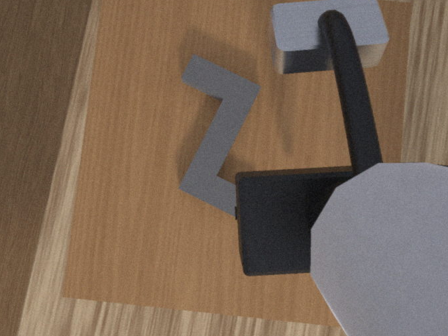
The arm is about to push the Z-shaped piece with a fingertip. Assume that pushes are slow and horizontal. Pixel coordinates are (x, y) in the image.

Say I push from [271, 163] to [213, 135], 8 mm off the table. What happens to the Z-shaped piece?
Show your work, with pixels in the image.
In the image, it goes mostly left.
The center of mass is at [220, 138].
The push's line passes through the center of mass.
Pushing left, through the center of mass, slides it with almost no turn.
Answer: It slides along with almost no turn.
